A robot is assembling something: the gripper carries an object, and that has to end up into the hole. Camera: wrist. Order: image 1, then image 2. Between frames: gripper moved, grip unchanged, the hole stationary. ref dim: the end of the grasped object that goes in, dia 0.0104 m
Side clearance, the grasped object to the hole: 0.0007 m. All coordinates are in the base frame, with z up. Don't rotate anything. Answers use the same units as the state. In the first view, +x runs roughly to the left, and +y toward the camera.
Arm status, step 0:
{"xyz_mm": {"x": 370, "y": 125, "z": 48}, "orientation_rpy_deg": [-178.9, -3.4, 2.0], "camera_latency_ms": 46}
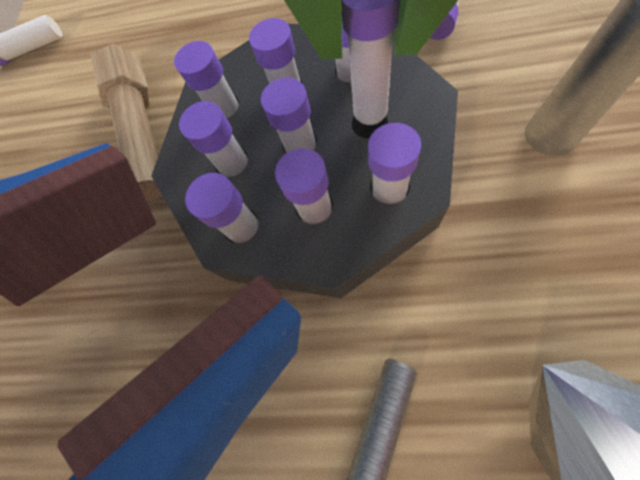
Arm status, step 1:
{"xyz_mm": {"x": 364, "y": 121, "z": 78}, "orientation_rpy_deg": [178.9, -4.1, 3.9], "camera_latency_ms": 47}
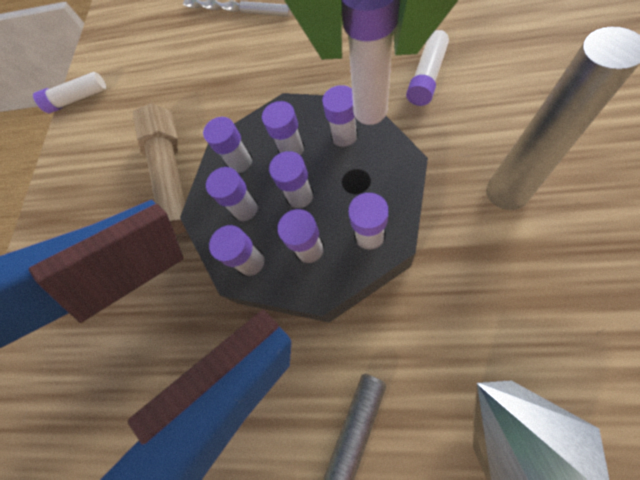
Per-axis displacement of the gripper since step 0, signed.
{"x": -6, "y": -4, "z": 30}
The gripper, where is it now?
{"x": 364, "y": 121, "z": 78}
